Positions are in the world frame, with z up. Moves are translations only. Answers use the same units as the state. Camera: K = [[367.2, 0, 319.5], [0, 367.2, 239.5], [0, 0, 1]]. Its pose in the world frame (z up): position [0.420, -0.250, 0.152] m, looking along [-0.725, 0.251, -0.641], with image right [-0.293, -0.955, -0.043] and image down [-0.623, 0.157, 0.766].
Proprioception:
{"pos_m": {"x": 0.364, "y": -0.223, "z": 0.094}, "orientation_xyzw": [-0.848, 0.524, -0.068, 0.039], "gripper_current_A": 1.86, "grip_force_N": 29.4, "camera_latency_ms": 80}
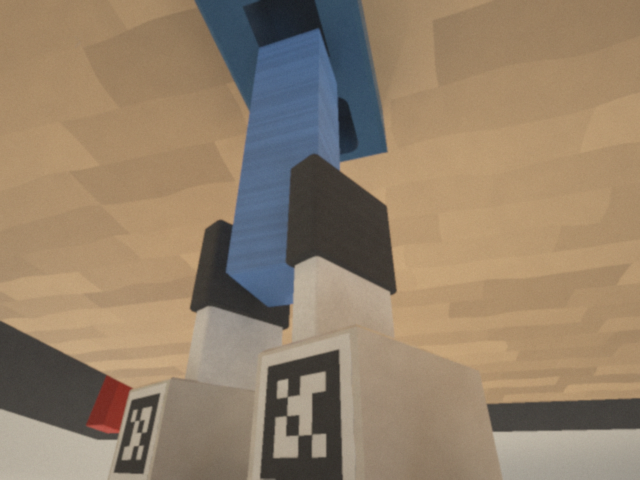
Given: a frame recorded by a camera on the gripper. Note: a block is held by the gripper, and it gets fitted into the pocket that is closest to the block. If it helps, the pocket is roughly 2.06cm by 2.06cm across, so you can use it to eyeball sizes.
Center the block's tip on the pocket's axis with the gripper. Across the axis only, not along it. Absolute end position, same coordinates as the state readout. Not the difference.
{"x": 0.373, "y": -0.222, "z": 0.094}
